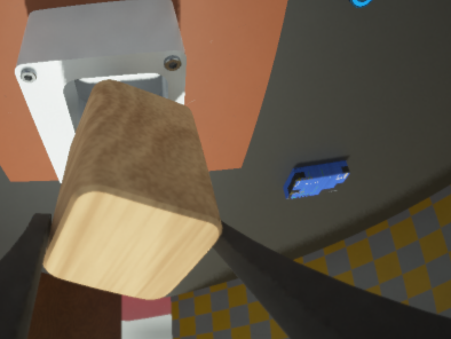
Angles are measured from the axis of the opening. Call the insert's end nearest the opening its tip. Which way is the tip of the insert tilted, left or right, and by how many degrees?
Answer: Right, 2 degrees
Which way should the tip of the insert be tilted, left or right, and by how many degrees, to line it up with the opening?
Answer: Left, 2 degrees
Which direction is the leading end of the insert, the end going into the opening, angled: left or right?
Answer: right
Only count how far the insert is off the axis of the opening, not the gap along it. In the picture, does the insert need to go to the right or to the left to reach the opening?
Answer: It needs to go to the left.
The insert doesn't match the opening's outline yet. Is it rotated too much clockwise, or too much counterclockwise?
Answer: It's rotated too much clockwise.
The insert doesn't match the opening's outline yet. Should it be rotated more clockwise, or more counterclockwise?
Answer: It should be rotated more counterclockwise.
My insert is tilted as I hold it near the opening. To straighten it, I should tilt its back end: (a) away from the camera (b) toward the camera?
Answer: a
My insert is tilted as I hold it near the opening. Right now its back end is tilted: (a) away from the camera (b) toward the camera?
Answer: b
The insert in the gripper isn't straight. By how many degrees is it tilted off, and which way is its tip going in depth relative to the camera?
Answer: 20°, tip away from the camera
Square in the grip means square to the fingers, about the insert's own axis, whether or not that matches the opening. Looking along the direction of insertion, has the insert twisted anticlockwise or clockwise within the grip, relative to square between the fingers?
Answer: clockwise
